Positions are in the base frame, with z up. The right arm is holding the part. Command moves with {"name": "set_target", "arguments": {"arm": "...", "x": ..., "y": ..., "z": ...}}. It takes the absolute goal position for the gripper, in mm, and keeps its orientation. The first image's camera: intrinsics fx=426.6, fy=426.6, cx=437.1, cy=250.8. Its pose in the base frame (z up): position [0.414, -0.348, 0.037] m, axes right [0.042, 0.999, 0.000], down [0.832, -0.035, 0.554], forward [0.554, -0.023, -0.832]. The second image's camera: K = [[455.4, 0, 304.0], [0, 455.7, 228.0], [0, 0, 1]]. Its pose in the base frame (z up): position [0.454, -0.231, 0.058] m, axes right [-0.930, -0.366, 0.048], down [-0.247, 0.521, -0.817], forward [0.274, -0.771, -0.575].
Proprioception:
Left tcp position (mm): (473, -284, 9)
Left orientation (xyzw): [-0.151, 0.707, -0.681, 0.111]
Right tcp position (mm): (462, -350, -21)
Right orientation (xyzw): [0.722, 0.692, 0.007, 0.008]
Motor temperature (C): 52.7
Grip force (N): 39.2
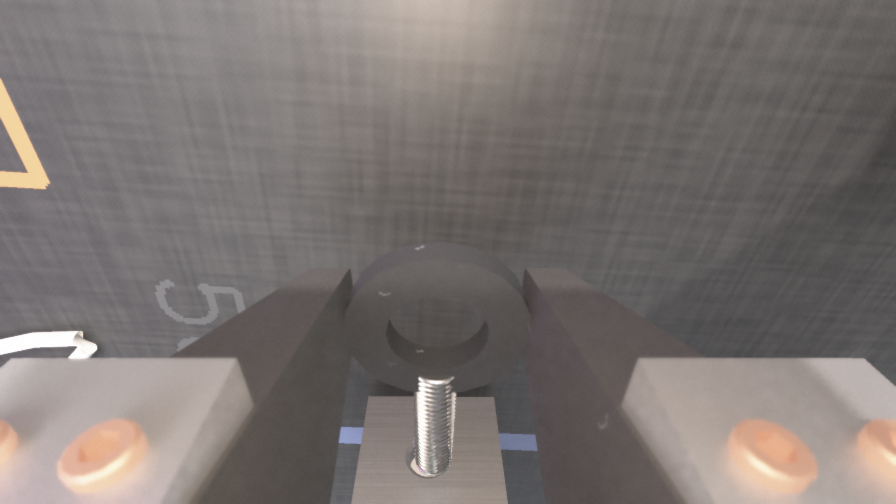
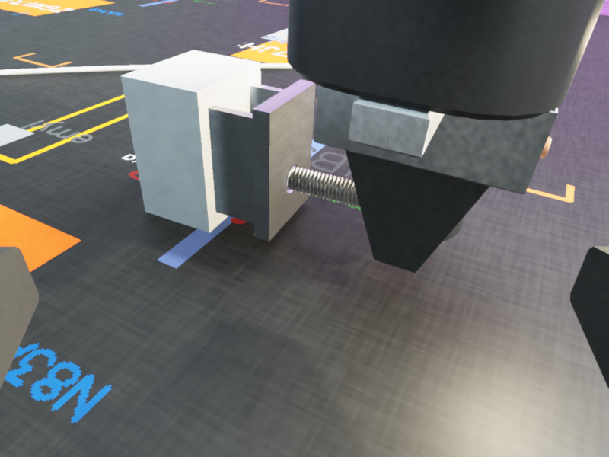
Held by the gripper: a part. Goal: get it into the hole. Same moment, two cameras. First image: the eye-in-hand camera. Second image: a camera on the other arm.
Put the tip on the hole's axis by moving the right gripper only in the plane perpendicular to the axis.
{"name": "set_target", "arguments": {"arm": "right", "x": 462, "y": -351, "z": -22}}
